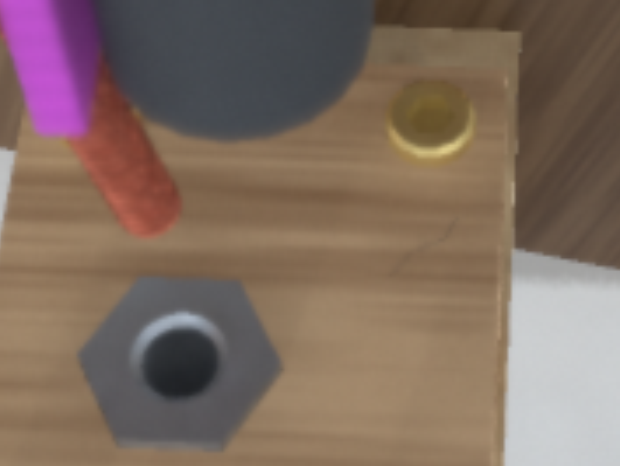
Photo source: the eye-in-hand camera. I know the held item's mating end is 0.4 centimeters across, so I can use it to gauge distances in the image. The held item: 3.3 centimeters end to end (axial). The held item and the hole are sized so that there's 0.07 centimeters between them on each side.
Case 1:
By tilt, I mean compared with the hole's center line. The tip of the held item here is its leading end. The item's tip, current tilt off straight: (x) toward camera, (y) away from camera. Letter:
y

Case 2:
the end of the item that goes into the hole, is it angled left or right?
right

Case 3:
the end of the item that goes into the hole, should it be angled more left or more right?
left

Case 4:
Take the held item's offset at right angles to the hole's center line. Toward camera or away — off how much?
1.0 mm toward the camera.

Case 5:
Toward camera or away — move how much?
1.0 mm away from the camera.

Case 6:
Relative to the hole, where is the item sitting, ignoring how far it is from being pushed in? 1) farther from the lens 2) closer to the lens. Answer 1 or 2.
2

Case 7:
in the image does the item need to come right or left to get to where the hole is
left

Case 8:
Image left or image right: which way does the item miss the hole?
Image right

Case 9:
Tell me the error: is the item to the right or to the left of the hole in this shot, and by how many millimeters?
To the right, 0.7 millimeters
